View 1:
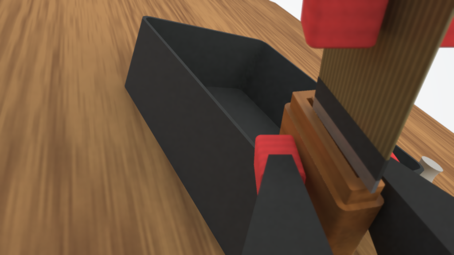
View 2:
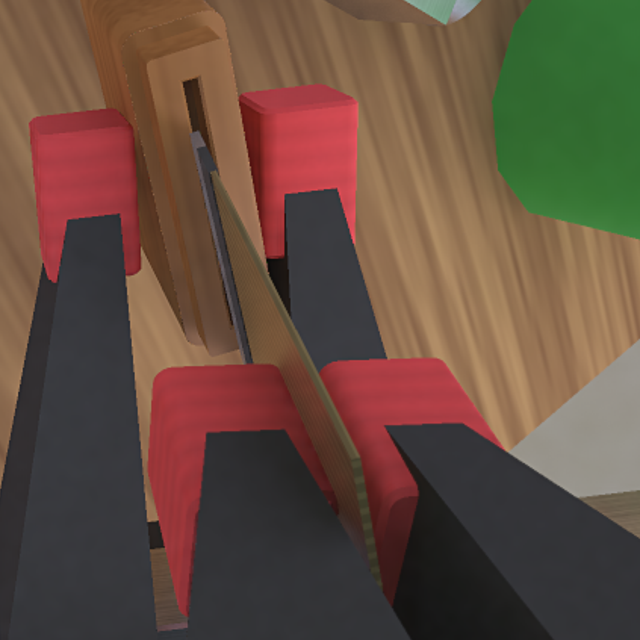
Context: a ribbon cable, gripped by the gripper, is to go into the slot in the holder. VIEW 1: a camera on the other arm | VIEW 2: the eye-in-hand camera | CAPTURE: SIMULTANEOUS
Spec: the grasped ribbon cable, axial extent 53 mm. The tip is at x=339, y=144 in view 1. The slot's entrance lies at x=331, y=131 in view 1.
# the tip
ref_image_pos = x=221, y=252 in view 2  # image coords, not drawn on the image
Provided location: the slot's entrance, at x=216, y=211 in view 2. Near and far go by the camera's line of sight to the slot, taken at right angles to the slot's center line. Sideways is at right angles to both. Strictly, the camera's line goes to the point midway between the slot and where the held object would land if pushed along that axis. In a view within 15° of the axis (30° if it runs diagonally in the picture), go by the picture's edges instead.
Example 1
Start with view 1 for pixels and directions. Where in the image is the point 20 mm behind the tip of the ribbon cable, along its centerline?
x=359, y=71
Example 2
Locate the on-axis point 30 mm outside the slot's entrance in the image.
x=371, y=11
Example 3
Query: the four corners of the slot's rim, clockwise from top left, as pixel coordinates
x=306, y=97, x=311, y=96, x=364, y=176, x=357, y=176
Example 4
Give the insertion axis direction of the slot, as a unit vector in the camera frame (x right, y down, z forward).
[-0.03, 0.75, 0.66]
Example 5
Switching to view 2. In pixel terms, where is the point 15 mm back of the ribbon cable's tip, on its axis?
x=253, y=324
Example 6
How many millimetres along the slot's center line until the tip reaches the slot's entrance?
0 mm
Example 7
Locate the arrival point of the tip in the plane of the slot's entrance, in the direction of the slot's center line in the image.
x=220, y=251
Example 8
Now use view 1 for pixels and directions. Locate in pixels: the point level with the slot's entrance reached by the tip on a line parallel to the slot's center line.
x=338, y=145
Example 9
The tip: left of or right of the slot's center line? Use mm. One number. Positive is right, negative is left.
3
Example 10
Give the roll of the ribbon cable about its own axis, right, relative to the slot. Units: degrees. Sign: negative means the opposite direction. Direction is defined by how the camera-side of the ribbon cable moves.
1.5
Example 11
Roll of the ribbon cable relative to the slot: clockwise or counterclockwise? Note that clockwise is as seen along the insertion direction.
Counterclockwise
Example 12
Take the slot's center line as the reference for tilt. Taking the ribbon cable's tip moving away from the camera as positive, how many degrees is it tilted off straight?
2.8°
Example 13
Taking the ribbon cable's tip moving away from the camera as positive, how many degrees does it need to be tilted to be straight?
-2.8°
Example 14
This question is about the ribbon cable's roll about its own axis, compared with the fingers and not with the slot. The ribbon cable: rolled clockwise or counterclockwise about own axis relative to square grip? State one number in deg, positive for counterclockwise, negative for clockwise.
16.2
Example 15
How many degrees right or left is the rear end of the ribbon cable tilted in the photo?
3.2° left.
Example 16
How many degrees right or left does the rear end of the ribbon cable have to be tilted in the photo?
3.2° right.
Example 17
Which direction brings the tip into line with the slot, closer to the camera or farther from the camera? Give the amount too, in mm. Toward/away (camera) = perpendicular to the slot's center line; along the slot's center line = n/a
Farther, 4 mm
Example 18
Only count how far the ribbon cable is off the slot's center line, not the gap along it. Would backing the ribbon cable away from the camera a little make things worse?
No
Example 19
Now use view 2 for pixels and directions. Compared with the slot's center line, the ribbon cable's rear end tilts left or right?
Left
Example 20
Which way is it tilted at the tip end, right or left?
right
